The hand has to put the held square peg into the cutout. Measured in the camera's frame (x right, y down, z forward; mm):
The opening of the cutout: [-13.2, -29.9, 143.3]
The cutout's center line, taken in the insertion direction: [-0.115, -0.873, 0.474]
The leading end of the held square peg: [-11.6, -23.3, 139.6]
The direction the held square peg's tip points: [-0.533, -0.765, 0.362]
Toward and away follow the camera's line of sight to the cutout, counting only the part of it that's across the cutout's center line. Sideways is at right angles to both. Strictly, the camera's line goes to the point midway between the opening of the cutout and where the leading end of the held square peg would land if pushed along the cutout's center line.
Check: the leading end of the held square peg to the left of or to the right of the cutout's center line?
Right

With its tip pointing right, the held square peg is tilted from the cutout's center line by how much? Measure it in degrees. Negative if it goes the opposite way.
-26

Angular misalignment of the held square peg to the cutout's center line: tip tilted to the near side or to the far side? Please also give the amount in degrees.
3 deg to the near side
